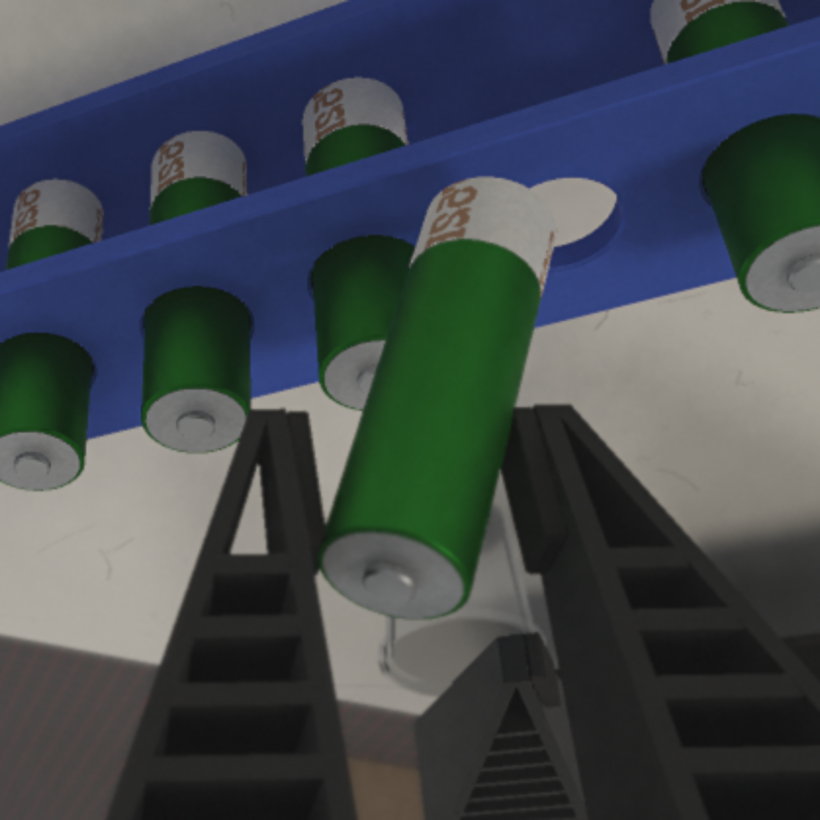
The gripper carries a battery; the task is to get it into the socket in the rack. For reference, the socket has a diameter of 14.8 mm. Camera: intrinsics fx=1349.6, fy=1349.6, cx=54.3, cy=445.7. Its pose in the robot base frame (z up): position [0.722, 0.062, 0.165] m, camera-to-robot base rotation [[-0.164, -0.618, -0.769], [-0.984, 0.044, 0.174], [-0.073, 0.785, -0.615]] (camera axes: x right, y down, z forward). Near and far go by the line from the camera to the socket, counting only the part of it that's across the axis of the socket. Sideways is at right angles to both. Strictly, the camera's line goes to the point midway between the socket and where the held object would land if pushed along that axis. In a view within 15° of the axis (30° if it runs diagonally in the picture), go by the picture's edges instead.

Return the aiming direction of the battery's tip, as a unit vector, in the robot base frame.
[-0.03, -0.29, -0.96]
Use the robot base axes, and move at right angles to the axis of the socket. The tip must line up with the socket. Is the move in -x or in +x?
-x
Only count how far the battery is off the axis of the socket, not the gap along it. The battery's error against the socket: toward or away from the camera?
Toward
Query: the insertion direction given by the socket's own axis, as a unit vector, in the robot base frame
[0.00, 0.00, -1.00]
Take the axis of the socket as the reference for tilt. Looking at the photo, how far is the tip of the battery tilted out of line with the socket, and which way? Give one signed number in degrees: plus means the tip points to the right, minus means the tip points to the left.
16°
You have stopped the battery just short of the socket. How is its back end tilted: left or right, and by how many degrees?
Left, 16°
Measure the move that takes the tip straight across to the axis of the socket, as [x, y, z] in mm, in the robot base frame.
[-10.9, -10.2, 0.0]
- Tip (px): (490, 225)
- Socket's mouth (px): (559, 227)
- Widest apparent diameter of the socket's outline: 128 px
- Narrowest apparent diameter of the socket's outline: 85 px
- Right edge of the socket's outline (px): (622, 212)
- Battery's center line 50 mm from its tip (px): (391, 577)
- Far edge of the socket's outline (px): (566, 267)
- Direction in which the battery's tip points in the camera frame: [0.36, -0.74, 0.56]
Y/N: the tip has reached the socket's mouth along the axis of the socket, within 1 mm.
No
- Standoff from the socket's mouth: 10.5 mm
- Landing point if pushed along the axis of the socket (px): (479, 164)
